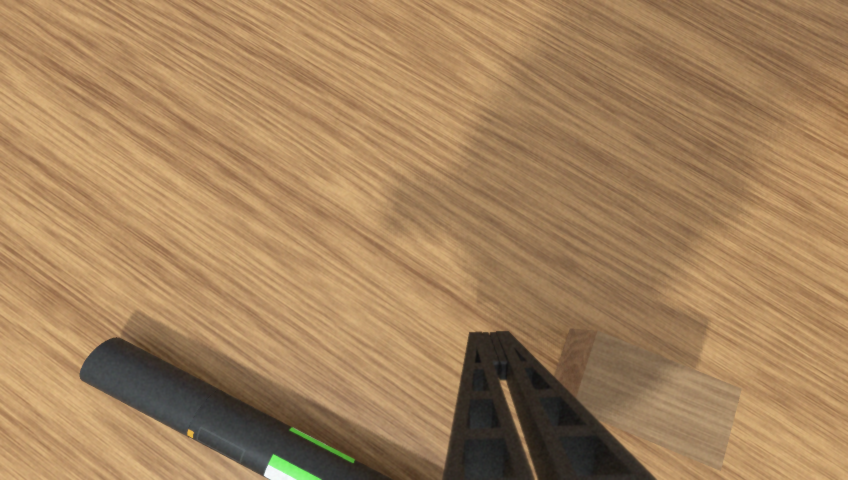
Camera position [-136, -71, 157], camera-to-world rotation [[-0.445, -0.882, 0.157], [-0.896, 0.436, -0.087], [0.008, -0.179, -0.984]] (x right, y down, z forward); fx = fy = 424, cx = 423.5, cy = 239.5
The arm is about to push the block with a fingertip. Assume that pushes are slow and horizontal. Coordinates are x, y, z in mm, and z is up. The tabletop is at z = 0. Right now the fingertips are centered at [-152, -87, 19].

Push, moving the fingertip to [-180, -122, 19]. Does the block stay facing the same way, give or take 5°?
No.

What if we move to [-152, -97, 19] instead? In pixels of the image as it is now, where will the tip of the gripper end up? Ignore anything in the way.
[515, 326]

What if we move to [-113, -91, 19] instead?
[443, 227]

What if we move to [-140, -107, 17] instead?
[524, 278]

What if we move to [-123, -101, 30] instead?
[490, 234]

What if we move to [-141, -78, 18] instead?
[447, 321]

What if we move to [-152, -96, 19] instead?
[513, 326]
